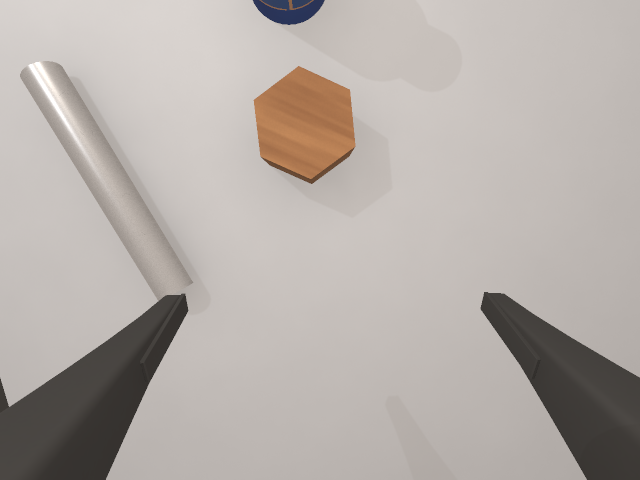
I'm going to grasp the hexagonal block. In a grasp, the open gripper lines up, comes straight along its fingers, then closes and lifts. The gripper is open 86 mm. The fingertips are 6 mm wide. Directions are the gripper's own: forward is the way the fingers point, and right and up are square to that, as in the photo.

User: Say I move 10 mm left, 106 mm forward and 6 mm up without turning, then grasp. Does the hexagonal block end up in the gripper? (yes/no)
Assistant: no

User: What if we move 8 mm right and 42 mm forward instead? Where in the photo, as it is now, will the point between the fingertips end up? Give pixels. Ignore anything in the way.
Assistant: (349, 240)

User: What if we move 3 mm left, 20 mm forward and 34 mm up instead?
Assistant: (325, 170)

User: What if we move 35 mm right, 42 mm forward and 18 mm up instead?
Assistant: (423, 196)

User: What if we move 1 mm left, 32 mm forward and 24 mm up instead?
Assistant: (328, 190)

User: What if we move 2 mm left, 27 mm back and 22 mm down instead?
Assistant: (332, 435)

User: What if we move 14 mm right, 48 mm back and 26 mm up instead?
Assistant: (460, 343)
